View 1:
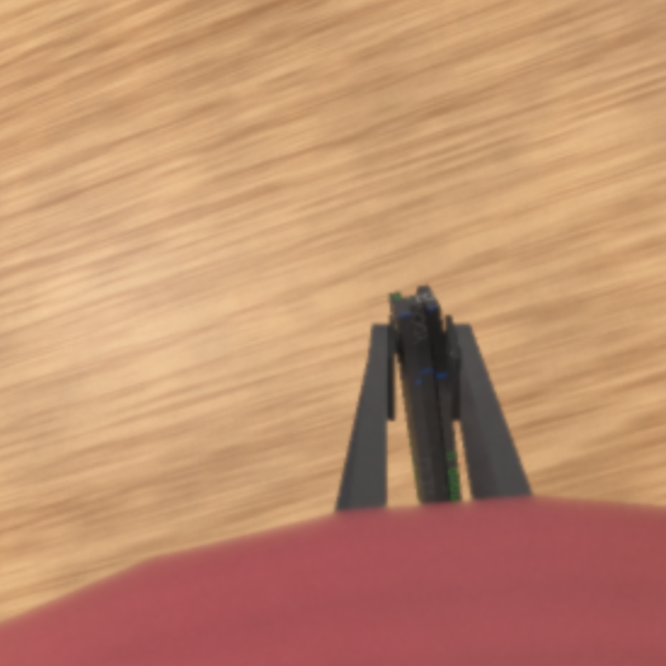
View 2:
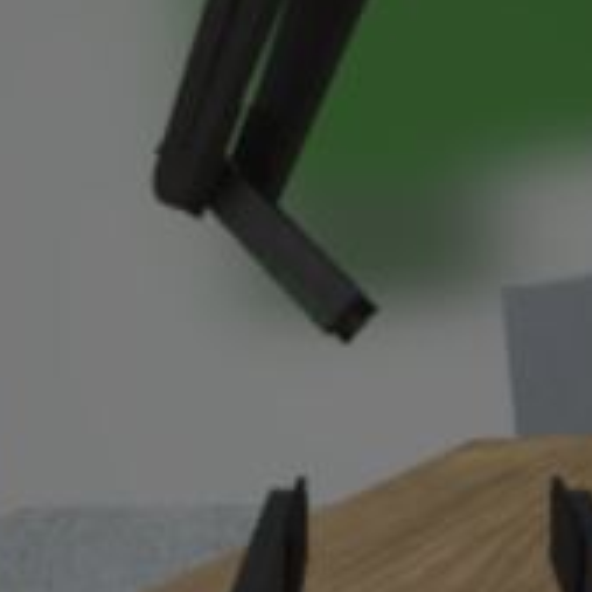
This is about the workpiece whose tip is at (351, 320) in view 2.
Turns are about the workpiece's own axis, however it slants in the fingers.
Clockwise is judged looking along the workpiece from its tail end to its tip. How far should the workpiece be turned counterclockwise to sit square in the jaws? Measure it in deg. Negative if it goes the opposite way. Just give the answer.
-15
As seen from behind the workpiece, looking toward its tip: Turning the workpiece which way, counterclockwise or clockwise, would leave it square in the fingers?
clockwise
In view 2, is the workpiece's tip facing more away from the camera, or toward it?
toward
